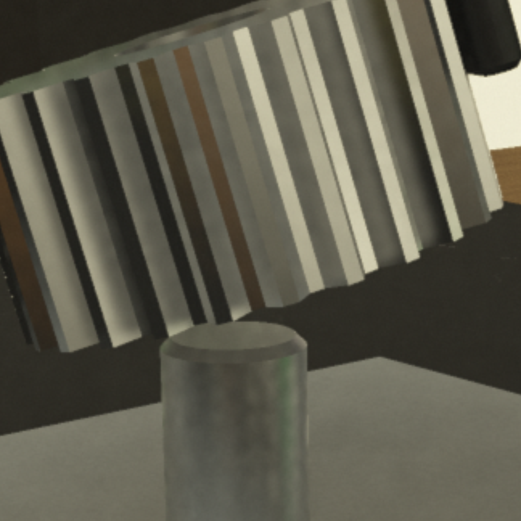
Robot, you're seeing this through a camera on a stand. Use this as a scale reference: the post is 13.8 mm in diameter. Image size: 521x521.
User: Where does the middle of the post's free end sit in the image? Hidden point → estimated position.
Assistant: (233, 335)
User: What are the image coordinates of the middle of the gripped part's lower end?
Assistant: (262, 268)
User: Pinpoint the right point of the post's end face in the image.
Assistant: (295, 333)
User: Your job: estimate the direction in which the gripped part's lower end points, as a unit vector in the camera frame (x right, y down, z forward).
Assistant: [0.29, 0.94, 0.17]
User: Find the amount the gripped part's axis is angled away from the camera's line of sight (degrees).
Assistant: 81
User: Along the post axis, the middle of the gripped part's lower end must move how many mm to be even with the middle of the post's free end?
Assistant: 6.3 mm
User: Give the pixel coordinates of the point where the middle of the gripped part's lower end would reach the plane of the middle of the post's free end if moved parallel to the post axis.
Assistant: (263, 333)
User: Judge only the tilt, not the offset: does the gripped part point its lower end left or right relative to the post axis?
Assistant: Right
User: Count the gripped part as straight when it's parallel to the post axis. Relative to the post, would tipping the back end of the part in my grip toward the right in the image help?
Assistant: Yes
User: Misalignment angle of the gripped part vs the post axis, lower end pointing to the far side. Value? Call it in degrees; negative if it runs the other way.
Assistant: -2
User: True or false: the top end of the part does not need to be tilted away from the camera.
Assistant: True
